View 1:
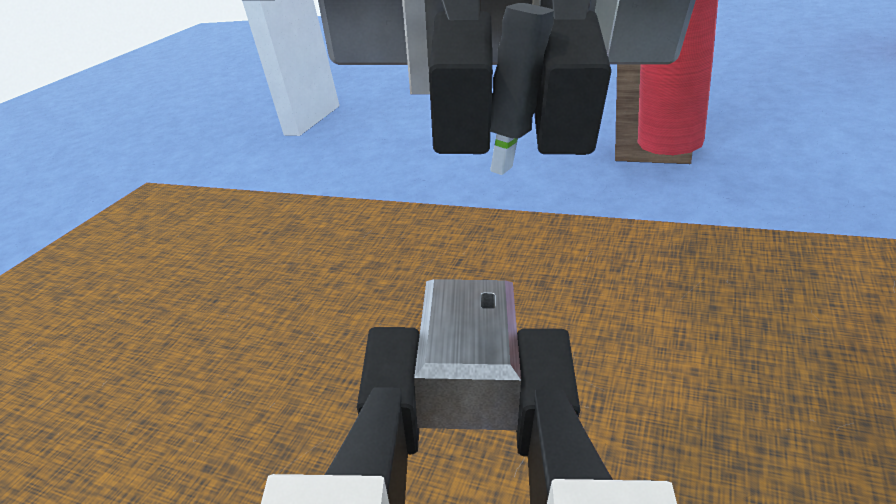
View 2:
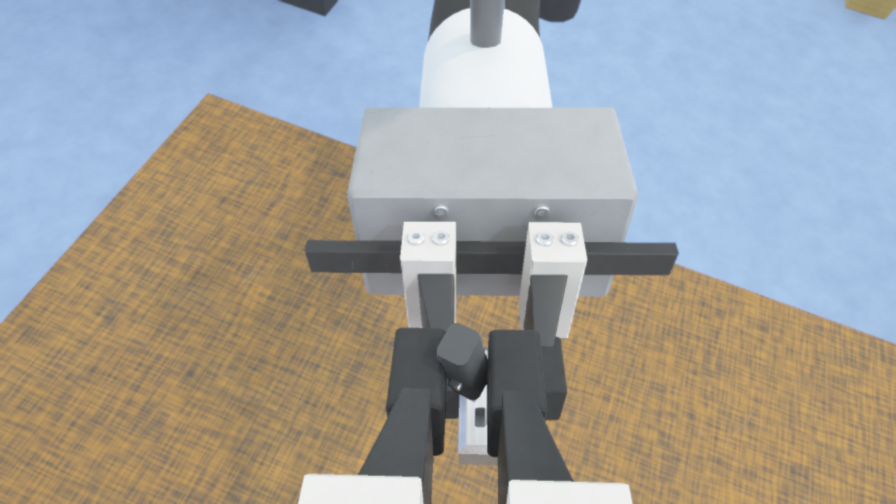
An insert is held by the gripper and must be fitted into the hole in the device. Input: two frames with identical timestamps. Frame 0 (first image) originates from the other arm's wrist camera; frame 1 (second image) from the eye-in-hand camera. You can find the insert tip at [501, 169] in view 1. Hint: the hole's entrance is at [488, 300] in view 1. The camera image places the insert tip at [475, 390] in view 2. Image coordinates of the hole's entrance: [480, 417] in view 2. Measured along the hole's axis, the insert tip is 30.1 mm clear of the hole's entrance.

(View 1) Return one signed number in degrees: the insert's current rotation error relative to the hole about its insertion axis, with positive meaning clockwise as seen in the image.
27.1
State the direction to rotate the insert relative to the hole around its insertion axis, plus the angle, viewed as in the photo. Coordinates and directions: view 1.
counterclockwise, 27.1°
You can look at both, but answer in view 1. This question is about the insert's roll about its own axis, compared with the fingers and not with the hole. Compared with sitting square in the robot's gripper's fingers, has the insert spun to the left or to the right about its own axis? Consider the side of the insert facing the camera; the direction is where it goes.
left
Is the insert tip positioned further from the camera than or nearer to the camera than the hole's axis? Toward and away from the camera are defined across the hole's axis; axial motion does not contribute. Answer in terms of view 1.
further
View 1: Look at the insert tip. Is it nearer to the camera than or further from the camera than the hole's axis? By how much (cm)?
further, 0.24 cm
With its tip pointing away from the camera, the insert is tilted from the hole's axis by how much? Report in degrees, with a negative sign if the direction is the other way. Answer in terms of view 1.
-0.7
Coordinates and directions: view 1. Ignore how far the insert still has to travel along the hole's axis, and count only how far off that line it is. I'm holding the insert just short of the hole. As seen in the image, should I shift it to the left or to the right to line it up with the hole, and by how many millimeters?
To the left, 1.8 mm
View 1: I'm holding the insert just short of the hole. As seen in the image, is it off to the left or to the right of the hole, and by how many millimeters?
To the right, 1.8 mm
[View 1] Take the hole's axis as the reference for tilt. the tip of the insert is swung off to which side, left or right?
left
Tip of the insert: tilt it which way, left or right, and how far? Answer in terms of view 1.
7.4° to the right
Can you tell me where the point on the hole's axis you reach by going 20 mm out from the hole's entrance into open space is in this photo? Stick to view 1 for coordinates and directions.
[490, 220]
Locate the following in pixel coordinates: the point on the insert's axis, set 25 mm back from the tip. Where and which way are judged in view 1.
[525, 34]
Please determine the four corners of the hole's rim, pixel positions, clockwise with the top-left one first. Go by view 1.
[481, 292], [494, 293], [495, 308], [481, 308]
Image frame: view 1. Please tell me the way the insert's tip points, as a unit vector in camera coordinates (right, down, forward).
[-0.12, 0.83, 0.54]
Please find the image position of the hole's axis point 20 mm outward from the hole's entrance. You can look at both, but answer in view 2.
[482, 394]
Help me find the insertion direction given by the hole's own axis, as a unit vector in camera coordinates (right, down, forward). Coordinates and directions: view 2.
[0.02, 0.52, 0.86]
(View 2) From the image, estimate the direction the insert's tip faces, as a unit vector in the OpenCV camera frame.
[0.15, 0.51, 0.85]
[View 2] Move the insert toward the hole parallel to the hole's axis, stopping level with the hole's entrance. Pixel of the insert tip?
[473, 425]
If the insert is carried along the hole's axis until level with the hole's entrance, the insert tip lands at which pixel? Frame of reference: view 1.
[496, 294]
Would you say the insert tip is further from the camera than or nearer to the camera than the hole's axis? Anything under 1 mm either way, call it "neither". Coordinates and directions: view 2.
nearer
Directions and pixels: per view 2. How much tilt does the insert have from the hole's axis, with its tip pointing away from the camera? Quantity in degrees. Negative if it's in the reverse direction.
0.9
